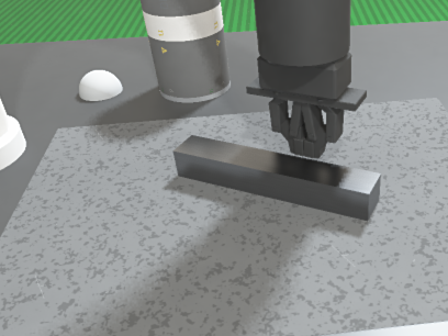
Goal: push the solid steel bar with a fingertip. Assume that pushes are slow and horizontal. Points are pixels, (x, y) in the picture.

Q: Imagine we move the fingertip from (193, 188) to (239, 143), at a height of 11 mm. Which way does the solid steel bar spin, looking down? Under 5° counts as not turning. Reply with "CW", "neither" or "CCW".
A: CW
